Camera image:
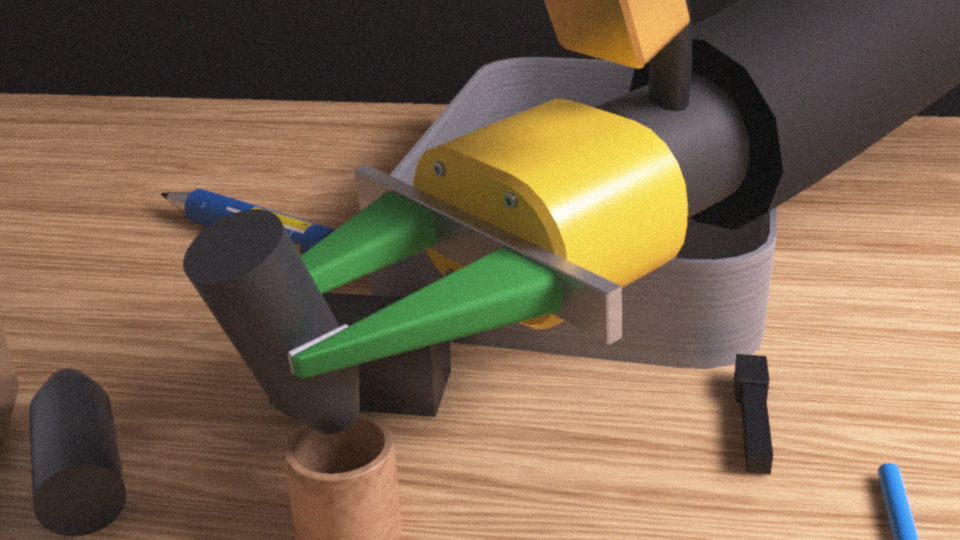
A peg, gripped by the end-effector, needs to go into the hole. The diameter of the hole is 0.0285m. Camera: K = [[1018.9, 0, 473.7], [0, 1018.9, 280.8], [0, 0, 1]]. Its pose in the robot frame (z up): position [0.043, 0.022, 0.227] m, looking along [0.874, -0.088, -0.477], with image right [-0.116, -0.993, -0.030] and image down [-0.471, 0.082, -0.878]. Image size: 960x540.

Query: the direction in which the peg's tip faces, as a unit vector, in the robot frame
[0.22, -0.28, -0.93]
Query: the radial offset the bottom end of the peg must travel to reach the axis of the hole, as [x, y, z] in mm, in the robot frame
[-2.5, -0.1, 0.0]
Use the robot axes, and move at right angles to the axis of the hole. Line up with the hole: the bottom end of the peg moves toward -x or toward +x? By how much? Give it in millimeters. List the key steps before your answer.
Move to the right ≈ -0.1 mm, along [0.07, -1.00, 0.00]
Move away from the viewer ≈ -2.5 mm, along [1.00, 0.07, 0.00]
x: -0.1 × 0.07 + -2.5 × 1.0 = -2.5 mm
=> 2.5 mm -x
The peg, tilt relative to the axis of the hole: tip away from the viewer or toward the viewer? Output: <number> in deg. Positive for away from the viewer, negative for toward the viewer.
12
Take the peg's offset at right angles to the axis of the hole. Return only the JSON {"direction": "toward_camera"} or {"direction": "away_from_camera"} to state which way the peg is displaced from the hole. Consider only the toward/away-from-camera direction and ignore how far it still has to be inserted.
{"direction": "away_from_camera"}
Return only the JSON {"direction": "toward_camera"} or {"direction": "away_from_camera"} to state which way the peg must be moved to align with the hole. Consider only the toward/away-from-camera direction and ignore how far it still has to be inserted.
{"direction": "toward_camera"}
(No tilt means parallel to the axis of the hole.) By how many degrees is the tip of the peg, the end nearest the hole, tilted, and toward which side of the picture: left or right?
17° to the right
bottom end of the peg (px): [335, 413]
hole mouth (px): [338, 443]
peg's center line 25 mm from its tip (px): [303, 360]
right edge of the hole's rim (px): [384, 437]
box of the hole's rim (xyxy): [292, 416, 384, 473]
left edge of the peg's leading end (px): [311, 421]
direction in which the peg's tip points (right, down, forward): [0.28, 0.70, 0.66]
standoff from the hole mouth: 9.6 mm
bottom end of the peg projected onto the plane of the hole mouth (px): [338, 439]
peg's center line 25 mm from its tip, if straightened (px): [327, 343]
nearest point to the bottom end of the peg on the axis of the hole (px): [335, 418]
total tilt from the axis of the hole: 21°
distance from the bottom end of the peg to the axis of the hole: 2.5 mm
